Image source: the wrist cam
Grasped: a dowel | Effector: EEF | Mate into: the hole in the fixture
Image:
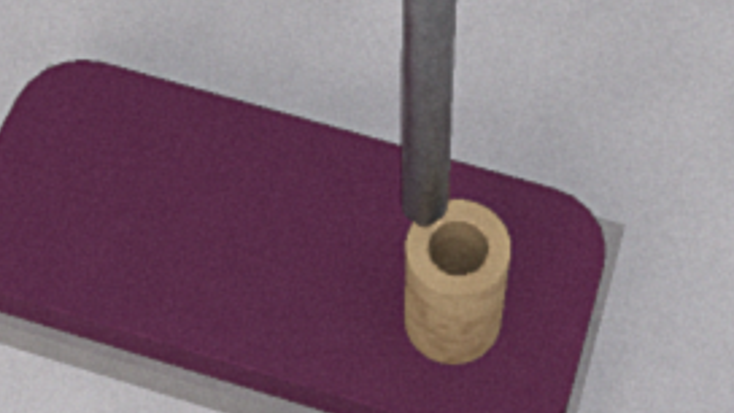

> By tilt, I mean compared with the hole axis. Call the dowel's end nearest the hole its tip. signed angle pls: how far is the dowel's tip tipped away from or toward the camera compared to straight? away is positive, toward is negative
-6°

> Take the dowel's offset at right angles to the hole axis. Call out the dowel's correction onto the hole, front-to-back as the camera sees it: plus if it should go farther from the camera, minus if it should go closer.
-2 mm

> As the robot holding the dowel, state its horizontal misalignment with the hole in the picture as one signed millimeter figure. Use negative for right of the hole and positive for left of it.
+4 mm

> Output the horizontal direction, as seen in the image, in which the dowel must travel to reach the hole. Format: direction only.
right
